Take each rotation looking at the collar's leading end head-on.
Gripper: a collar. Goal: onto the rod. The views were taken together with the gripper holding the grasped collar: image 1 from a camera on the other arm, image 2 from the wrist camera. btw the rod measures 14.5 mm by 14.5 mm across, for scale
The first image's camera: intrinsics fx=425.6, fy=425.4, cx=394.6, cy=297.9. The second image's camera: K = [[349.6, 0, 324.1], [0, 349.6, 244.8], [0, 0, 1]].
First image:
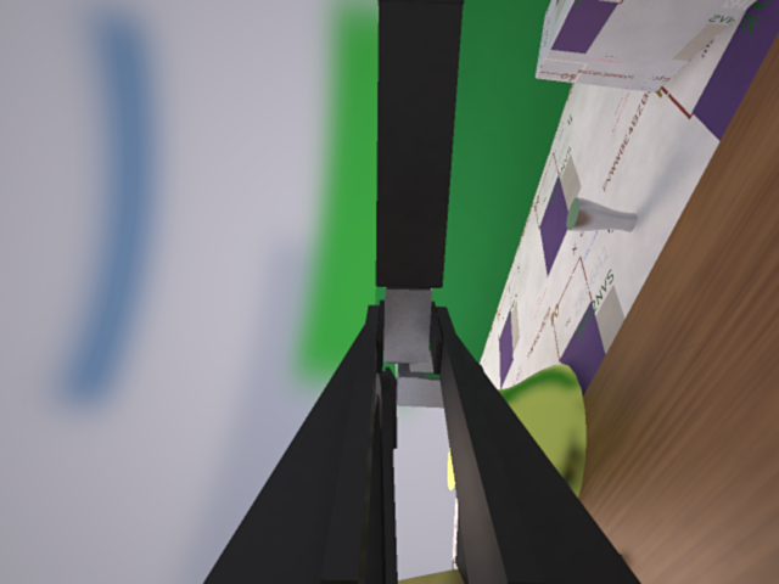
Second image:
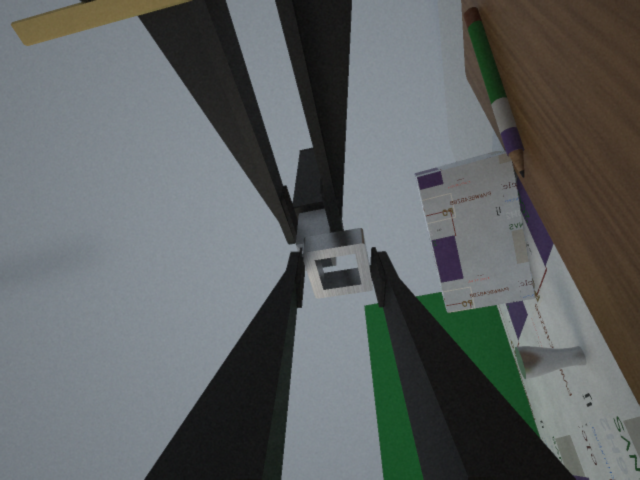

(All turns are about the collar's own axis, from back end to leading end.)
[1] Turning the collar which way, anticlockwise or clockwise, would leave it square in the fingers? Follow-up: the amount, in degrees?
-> Anticlockwise, 12 degrees

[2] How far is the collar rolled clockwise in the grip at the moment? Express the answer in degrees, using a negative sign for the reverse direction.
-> 12
